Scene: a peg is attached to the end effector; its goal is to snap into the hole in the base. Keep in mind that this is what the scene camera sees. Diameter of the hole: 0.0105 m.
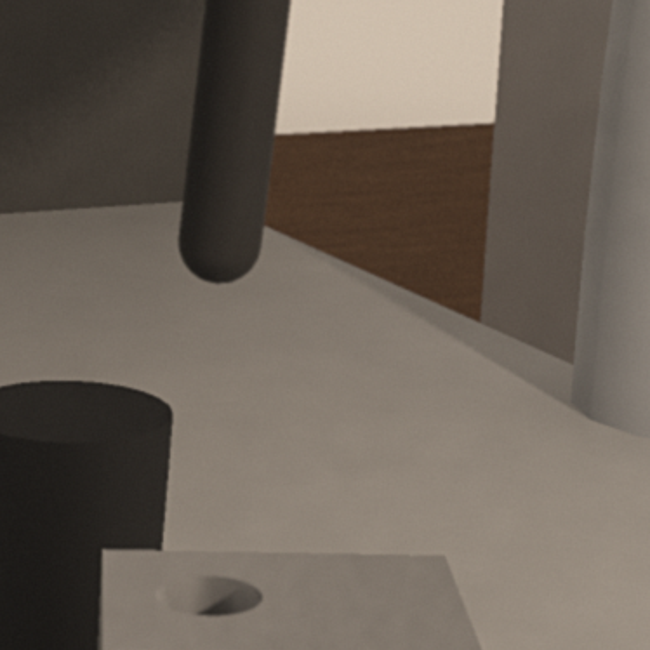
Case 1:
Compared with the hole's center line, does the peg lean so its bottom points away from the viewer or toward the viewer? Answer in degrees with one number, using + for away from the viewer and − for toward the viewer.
2
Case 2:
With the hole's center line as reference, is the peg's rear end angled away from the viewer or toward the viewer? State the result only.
Toward
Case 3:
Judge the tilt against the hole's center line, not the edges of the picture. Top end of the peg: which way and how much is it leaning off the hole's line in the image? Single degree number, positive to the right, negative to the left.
4°
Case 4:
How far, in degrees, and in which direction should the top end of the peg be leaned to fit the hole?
4° to the left
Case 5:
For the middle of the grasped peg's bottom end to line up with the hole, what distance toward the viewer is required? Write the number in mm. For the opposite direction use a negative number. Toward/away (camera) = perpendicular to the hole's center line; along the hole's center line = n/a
-1.1
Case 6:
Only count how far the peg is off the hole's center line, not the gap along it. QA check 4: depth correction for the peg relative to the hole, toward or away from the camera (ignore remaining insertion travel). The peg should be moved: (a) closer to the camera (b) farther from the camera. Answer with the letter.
b
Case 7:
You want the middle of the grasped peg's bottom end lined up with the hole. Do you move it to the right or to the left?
Right
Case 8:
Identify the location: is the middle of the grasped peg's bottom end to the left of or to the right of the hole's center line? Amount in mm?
Left, 0.9 mm
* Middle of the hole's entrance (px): [209, 595]
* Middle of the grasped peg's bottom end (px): [215, 281]
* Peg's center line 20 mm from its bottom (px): [239, 76]
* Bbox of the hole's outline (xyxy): [156, 575, 262, 615]
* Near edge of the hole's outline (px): [208, 615]
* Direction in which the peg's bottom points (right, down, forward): [-0.13, 0.97, 0.20]
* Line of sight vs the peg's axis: 74°
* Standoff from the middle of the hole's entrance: 31.9 mm
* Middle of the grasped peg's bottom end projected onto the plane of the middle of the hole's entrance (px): [199, 599]
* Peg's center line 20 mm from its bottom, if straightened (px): [225, 74]
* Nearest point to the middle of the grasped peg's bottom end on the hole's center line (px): [225, 278]
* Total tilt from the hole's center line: 4°
